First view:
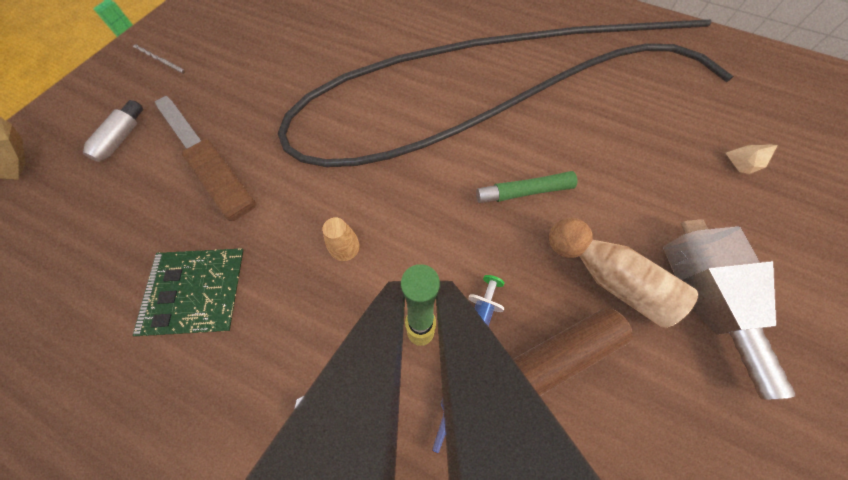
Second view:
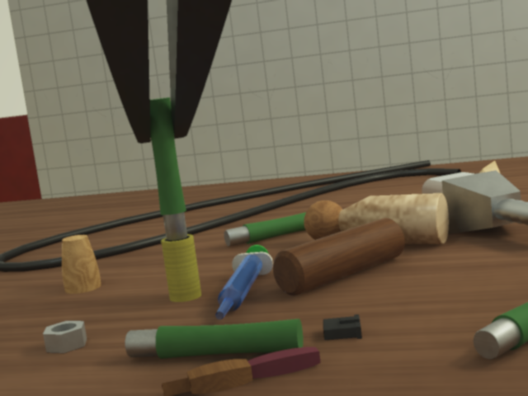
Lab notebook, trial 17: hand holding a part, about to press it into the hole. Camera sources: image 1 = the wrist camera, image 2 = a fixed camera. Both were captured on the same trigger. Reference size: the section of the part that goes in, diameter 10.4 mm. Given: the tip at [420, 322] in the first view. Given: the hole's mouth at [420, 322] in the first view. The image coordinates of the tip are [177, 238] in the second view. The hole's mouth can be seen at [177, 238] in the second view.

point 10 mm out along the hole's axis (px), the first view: [420, 318]
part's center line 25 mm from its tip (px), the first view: [420, 311]
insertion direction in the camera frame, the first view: [-0.01, 0.41, 0.91]
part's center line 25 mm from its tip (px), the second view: [169, 188]
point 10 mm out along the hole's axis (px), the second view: [174, 218]
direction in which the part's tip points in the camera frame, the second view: [0.12, 0.98, 0.16]
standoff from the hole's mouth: 0.2 mm
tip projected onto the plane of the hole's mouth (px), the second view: [177, 238]
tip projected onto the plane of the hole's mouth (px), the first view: [420, 322]
